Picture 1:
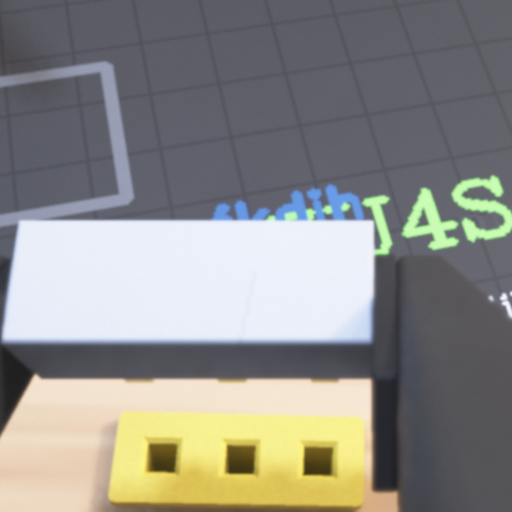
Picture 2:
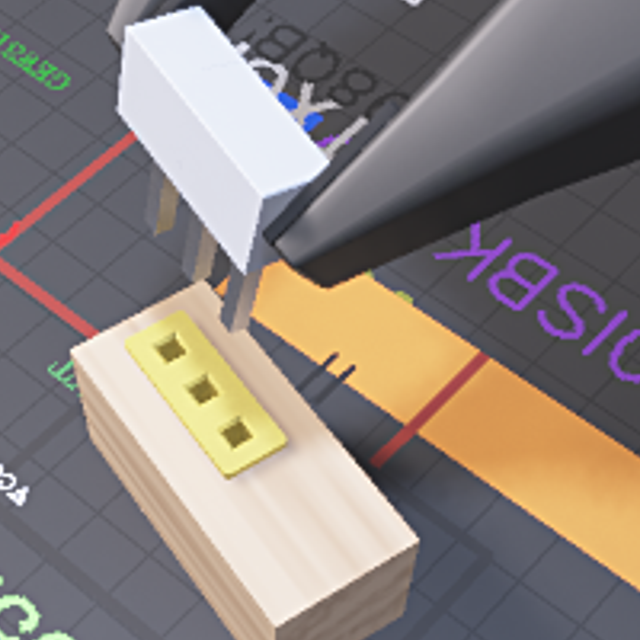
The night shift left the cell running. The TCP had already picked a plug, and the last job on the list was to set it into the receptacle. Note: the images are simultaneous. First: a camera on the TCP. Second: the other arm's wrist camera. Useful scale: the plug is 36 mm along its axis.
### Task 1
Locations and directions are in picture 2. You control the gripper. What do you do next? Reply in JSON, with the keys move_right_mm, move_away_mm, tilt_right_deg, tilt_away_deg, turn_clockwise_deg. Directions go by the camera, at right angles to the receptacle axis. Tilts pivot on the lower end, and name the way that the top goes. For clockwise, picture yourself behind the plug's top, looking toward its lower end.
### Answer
{"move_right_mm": -0.3, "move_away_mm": -0.2, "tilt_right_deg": -11, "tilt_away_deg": -1, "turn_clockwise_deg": 0}
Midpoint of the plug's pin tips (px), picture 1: (233, 369)
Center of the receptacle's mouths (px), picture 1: (239, 457)
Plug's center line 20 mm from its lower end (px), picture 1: (212, 324)
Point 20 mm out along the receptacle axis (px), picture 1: (236, 405)
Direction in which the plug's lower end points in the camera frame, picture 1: [0.00, 0.44, 0.90]
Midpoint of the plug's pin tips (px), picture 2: (195, 272)
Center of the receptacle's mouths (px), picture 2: (203, 389)
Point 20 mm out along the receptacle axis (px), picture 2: (198, 322)
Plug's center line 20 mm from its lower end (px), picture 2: (213, 182)
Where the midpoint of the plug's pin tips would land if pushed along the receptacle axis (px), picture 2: (205, 388)
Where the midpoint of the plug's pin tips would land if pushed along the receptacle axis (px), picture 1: (240, 460)
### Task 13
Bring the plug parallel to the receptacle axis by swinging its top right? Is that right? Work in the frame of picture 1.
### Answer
Yes
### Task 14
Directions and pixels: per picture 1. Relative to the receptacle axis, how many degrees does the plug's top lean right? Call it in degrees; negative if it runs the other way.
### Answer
-6
